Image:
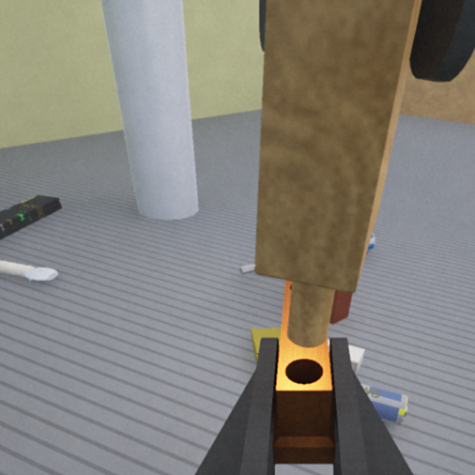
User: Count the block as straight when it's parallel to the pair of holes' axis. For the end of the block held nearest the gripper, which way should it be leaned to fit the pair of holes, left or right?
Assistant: left
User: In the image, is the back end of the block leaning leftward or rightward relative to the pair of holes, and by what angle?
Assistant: Rightward, 6°
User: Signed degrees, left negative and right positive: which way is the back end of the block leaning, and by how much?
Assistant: +6°
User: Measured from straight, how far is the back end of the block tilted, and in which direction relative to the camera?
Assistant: 6°, away from the camera
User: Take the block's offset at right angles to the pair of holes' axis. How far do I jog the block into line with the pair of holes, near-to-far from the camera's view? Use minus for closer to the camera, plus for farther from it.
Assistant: +7 mm
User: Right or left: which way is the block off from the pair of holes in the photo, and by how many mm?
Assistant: Right, 4 mm
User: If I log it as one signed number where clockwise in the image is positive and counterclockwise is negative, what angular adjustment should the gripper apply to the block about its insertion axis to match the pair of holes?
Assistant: -14°
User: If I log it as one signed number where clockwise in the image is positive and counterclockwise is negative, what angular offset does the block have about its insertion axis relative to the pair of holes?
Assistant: 14°
